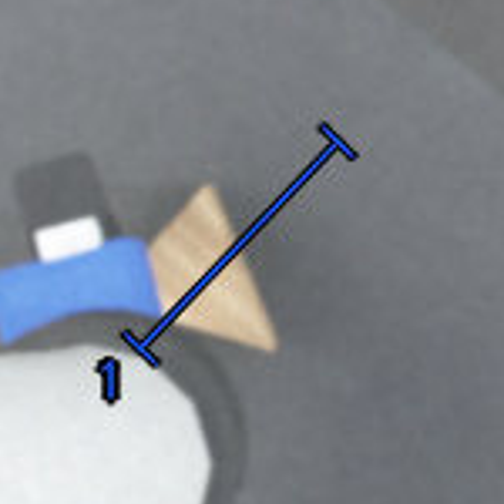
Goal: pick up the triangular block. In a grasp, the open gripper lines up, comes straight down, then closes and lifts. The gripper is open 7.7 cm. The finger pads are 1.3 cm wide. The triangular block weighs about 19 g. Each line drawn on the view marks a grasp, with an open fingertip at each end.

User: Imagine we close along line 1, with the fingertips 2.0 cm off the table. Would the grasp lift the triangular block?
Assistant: Yes
